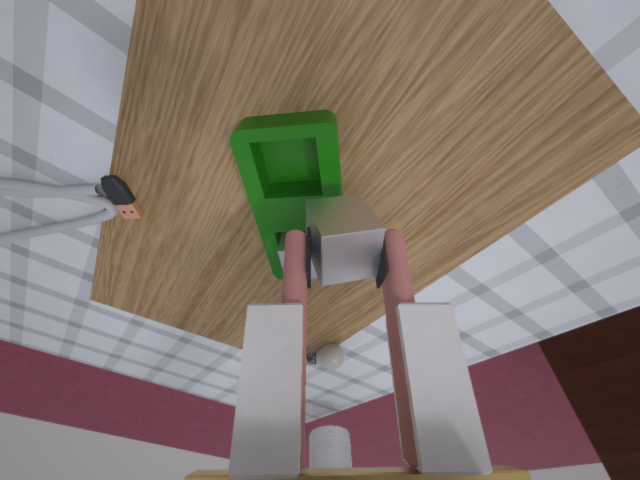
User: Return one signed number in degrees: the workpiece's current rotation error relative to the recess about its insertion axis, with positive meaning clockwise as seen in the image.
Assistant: 7

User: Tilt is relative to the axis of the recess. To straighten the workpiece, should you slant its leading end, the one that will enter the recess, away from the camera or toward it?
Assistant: toward

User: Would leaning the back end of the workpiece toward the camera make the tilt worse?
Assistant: Yes

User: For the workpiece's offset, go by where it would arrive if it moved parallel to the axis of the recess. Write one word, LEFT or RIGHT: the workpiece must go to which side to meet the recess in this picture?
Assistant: LEFT

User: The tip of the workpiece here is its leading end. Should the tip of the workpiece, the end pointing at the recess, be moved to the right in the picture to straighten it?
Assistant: Yes

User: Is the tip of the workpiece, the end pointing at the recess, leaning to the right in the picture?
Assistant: No

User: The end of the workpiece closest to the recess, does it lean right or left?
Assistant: It leans left.

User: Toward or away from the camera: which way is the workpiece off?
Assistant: Away from the camera

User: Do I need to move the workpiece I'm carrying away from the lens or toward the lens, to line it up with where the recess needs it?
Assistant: I need to move it toward the lens.

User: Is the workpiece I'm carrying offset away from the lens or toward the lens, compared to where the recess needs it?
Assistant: It's offset away from the lens.
